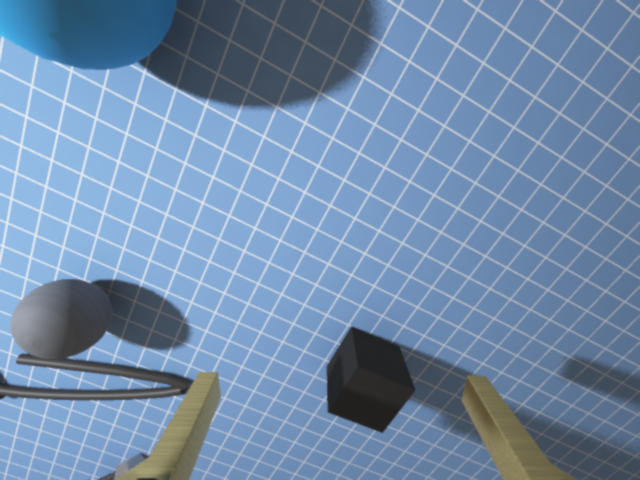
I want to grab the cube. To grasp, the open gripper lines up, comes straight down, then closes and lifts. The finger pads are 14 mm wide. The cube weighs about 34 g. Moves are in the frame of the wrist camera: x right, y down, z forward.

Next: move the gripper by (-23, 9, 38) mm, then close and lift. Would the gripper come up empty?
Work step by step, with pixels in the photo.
Open fingertips: (201, 368) and (390, 371)
Their height above the table: 18 mm
Way in: a finger hits the cube at (395, 402).
Answer: Yes

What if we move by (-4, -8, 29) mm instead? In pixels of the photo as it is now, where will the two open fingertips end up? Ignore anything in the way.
(230, 343) and (430, 345)

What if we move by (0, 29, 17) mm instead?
(231, 427) and (447, 430)

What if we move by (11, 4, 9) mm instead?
(249, 383) and (477, 386)

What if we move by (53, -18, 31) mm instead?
(336, 323) and (534, 326)

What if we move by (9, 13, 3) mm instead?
(243, 409) and (481, 413)

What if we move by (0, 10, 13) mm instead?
(228, 392) and (451, 396)

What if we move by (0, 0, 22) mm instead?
(234, 363) and (442, 366)
